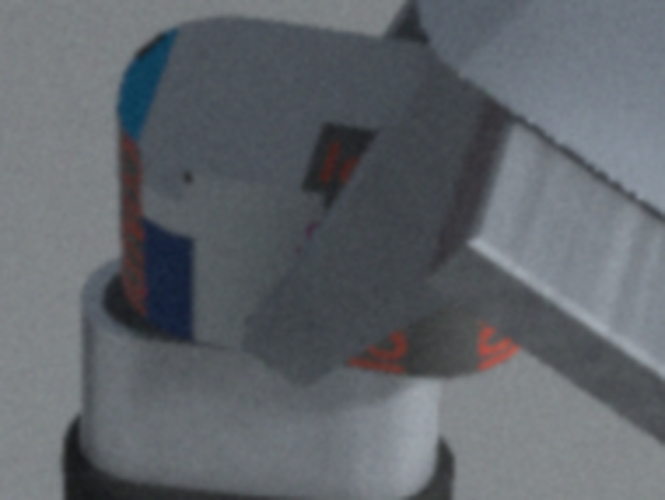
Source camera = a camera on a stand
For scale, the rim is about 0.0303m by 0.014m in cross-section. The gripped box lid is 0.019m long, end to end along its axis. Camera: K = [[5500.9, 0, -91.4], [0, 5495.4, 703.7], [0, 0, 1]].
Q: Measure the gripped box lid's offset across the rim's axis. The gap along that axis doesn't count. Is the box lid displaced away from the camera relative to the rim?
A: No
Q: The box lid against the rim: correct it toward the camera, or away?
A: away
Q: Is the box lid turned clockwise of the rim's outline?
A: Yes.
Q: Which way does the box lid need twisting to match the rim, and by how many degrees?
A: Counterclockwise, 3°
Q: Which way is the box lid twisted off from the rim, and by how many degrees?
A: Clockwise, 3°
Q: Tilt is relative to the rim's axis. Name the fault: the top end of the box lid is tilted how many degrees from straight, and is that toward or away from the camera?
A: 13 degrees toward the camera
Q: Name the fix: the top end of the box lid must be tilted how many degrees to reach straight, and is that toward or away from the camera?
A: 13 degrees away from the camera
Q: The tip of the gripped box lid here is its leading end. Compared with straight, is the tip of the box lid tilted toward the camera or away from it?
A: The tip is tilted 13° away from the camera.
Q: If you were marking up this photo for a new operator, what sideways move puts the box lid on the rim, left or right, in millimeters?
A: Left, 5.9 mm
